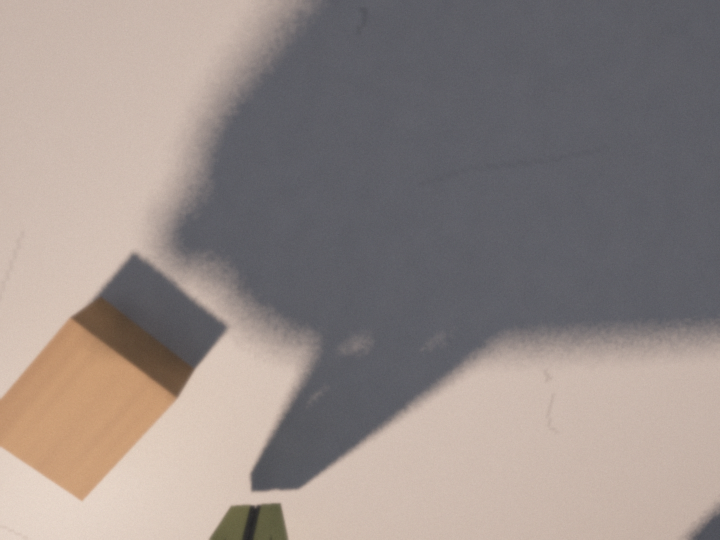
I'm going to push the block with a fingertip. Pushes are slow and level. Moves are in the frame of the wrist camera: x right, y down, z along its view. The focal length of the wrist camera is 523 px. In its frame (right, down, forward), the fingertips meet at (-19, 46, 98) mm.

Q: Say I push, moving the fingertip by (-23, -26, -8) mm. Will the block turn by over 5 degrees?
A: Yes.
